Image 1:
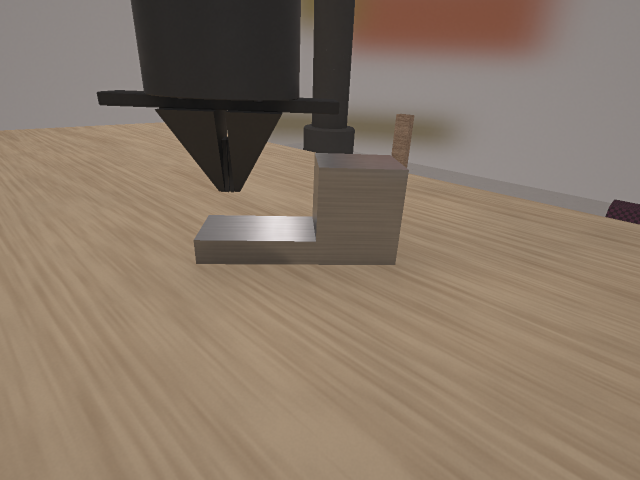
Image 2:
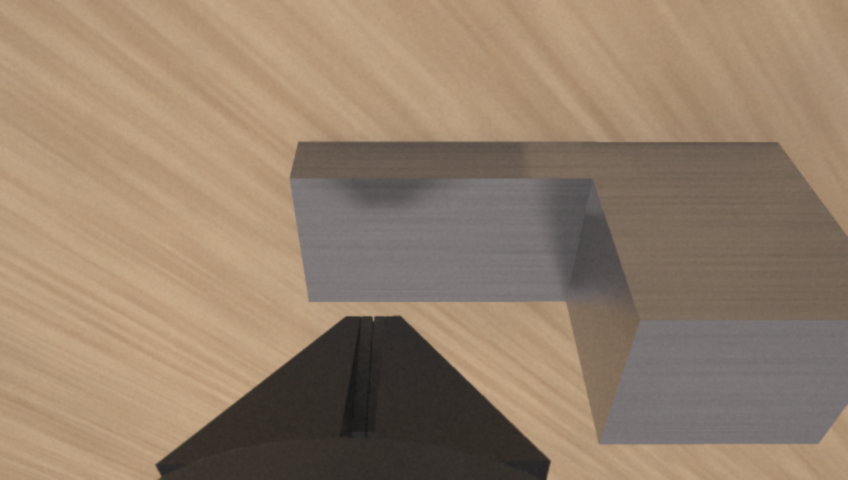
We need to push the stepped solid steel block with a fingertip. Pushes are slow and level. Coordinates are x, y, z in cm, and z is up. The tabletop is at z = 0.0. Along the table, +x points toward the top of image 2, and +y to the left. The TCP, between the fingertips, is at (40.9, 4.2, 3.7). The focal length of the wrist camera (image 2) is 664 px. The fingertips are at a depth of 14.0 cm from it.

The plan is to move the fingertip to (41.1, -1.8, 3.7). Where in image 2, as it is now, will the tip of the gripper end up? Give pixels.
(663, 320)

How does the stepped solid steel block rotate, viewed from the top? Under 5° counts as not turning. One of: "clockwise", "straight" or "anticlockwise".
straight
